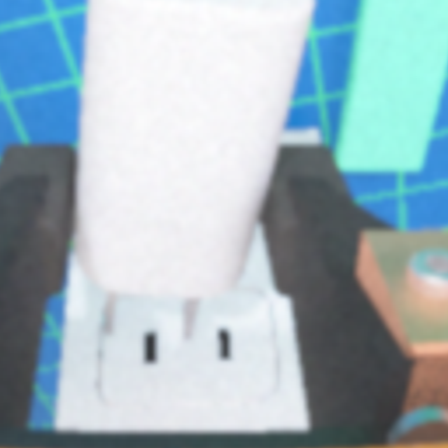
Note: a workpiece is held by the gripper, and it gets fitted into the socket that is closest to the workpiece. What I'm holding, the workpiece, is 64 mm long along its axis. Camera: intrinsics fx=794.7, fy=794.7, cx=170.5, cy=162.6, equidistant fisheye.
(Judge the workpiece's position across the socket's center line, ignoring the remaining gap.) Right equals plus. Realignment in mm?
6 mm
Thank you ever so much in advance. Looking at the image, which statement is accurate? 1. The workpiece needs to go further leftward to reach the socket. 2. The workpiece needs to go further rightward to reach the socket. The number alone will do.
2
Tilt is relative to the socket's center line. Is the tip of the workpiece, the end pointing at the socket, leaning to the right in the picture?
No
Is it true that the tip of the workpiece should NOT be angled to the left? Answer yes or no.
yes
